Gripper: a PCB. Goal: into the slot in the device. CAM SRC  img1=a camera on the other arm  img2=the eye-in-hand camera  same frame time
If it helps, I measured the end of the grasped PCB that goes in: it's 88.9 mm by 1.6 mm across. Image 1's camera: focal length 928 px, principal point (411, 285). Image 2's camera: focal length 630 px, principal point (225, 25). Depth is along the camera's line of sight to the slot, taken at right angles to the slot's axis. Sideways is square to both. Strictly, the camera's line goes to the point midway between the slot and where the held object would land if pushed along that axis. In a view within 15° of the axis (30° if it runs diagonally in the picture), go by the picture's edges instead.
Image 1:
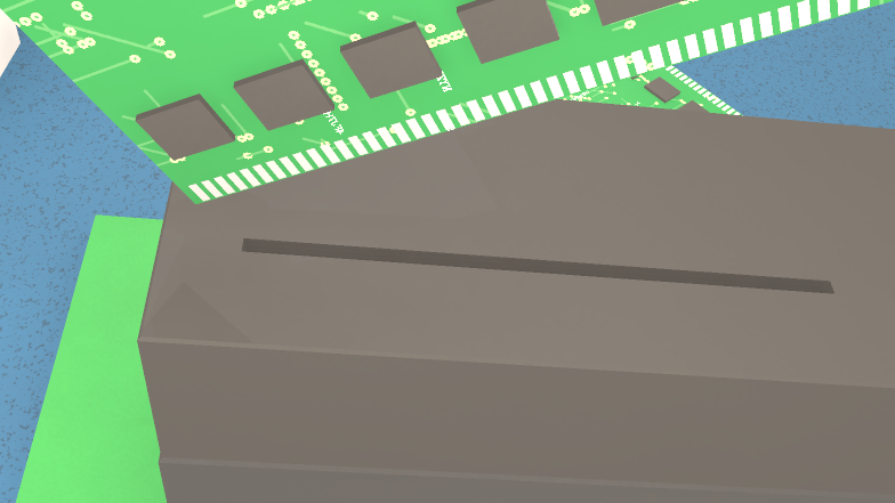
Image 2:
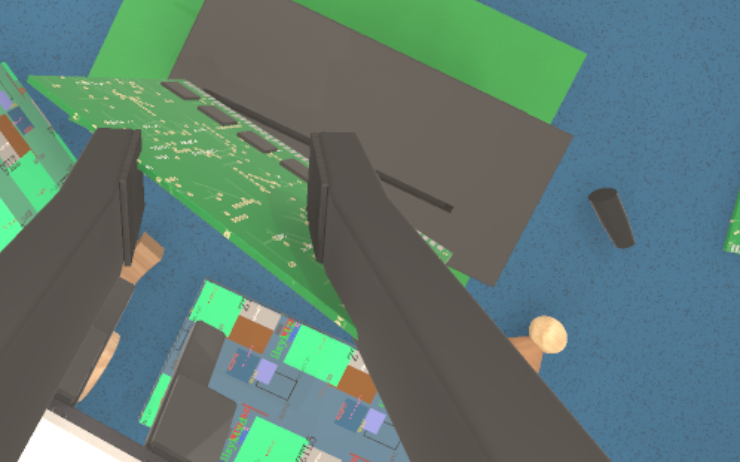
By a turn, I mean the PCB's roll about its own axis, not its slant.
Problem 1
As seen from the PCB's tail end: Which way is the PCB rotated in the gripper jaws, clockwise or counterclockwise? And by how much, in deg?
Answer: Clockwise, 28°
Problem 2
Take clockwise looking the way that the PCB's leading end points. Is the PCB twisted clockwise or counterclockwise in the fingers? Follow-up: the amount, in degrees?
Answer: Clockwise, 28°
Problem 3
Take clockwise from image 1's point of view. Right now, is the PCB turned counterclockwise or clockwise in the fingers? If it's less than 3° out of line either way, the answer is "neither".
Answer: Clockwise
